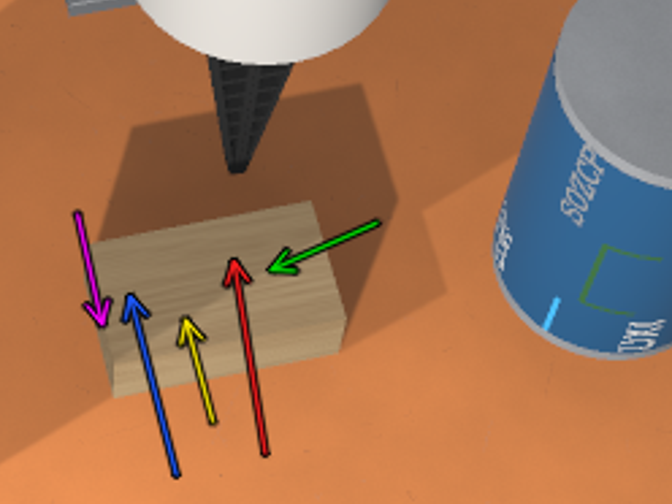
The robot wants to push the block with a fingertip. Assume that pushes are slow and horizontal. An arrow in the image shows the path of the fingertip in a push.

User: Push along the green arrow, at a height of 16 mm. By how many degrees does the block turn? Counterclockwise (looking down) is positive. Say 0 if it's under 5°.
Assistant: 0
